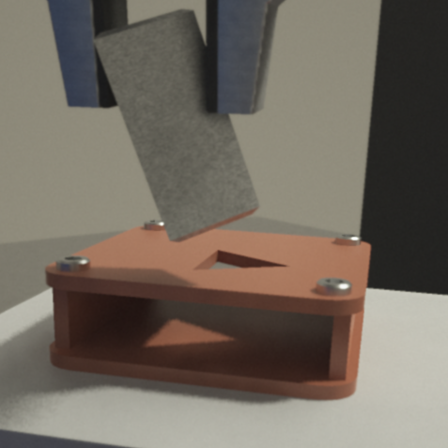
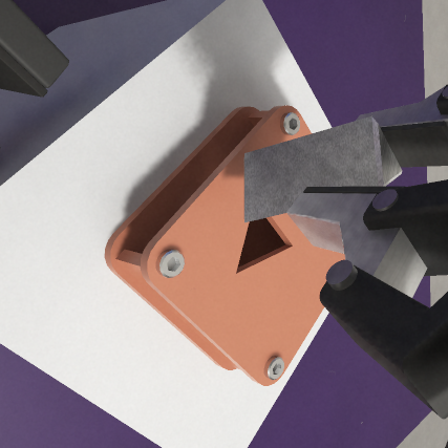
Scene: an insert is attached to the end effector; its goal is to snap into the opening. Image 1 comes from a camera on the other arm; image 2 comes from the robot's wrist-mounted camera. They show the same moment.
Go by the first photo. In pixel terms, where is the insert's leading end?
(210, 227)
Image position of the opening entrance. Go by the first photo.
(233, 261)
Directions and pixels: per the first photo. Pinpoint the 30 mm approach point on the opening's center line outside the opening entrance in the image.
(239, 107)
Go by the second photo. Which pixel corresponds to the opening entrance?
(262, 238)
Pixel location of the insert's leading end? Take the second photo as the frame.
(254, 193)
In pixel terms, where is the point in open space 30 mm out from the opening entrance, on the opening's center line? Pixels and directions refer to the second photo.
(351, 255)
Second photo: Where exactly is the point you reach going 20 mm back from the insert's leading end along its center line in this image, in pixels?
(329, 174)
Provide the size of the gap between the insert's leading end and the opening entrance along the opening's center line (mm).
10
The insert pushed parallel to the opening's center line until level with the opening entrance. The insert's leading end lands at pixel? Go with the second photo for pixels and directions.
(228, 190)
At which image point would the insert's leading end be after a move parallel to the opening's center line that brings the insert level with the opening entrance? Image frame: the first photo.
(209, 281)
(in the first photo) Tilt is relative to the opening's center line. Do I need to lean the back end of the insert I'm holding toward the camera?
Yes.
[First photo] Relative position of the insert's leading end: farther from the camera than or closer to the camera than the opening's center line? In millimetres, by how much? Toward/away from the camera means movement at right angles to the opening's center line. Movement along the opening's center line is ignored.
17 mm closer
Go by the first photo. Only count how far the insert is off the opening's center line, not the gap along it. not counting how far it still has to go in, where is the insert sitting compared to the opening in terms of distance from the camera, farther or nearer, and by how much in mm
nearer, 17 mm
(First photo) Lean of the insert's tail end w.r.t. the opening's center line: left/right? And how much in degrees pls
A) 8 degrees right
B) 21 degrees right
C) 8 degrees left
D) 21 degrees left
D
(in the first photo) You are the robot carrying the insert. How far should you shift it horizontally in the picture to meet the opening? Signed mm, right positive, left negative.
+5 mm
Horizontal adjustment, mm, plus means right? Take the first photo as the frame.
5 mm
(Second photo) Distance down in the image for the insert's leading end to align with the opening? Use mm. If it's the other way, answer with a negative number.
11
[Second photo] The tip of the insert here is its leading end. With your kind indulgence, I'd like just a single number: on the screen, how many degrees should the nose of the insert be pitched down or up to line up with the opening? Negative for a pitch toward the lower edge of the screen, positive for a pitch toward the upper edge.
+18°
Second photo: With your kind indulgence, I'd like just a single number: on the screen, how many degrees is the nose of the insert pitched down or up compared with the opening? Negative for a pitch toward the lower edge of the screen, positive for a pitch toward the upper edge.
-18°
